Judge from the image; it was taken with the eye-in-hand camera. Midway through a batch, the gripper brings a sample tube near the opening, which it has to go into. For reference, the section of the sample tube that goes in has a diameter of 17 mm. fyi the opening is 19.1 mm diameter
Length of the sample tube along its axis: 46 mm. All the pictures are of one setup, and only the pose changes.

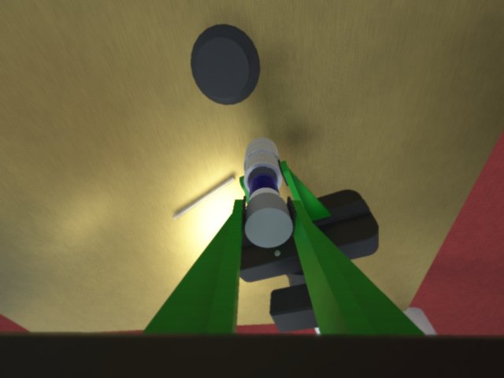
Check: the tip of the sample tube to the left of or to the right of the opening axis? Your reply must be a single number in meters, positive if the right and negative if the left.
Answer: 0.0001

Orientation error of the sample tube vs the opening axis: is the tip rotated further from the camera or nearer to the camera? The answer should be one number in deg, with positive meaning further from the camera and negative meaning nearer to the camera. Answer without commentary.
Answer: 5
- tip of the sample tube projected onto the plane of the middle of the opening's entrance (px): (262,183)

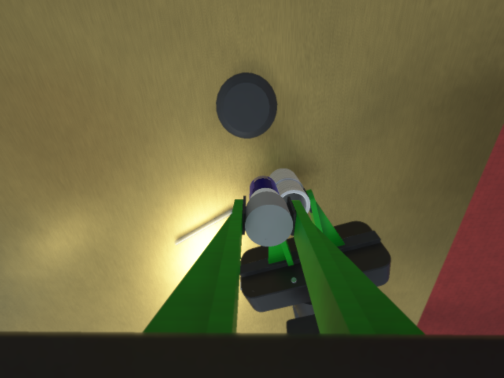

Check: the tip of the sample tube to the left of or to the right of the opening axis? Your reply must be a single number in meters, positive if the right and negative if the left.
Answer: -0.0152

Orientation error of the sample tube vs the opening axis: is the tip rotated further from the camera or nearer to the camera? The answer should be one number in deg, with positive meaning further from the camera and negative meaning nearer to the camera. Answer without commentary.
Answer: 0
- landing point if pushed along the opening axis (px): (262,184)

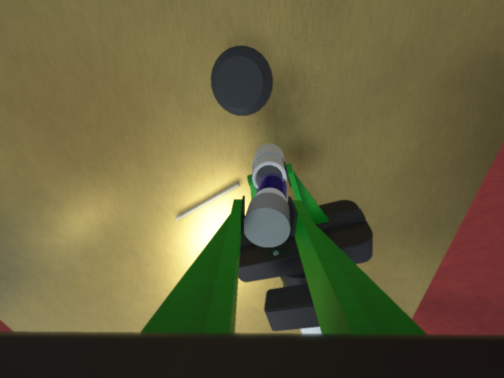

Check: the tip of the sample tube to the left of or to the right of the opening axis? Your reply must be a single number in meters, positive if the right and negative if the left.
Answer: 0.0022
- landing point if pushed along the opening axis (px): (272,176)

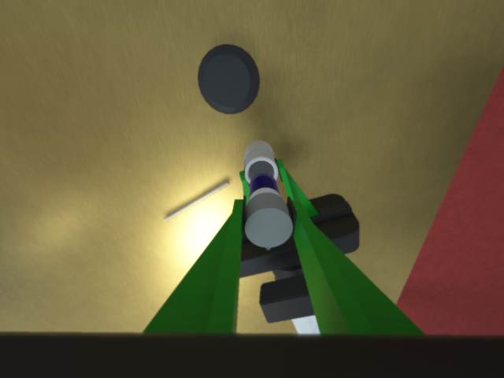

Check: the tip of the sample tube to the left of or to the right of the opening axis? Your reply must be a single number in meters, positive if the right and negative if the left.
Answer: 0.0000

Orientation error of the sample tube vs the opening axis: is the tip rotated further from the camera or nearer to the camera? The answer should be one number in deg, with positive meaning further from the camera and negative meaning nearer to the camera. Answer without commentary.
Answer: 0
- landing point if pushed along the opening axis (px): (261,173)
